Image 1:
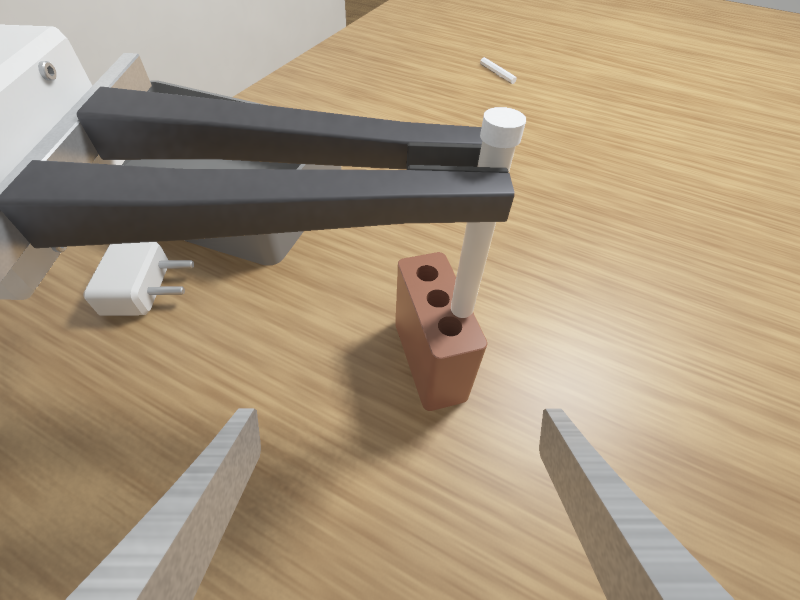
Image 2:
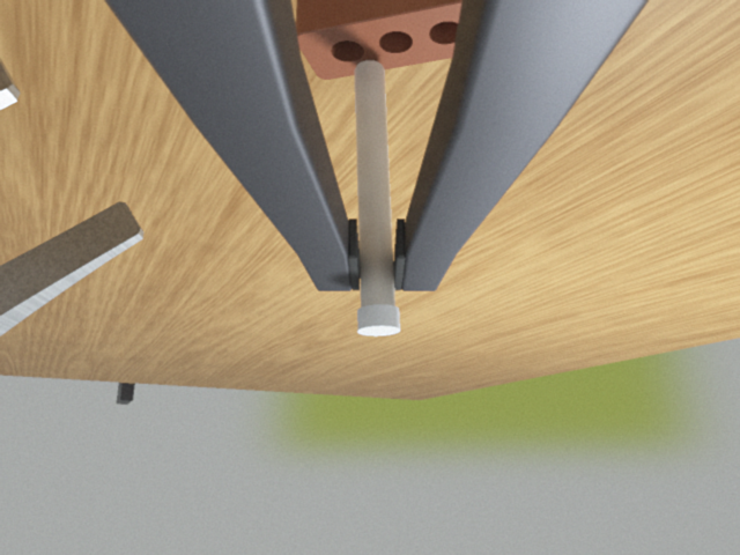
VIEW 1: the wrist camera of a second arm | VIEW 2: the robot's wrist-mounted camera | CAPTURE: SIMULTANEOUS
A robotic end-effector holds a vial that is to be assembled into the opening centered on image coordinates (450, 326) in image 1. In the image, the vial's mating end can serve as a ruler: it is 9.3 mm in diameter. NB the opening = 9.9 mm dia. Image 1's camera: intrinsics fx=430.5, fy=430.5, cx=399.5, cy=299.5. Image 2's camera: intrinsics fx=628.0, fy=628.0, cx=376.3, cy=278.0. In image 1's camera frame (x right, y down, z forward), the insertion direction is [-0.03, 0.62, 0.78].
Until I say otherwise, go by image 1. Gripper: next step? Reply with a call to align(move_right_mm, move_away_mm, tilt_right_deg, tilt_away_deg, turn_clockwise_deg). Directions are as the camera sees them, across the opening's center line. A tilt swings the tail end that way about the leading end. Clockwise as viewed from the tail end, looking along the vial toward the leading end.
align(-3.1, -7.4, 0, -2, 0)
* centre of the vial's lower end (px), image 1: (461, 309)
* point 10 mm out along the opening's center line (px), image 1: (453, 311)
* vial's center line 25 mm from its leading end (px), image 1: (471, 266)
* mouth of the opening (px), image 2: (347, 51)
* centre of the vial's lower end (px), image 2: (369, 69)
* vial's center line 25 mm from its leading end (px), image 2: (372, 142)
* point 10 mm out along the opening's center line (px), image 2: (347, 80)
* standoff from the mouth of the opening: 2.6 mm
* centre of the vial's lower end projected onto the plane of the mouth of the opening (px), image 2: (369, 61)
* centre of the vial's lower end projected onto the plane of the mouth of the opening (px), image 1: (460, 313)
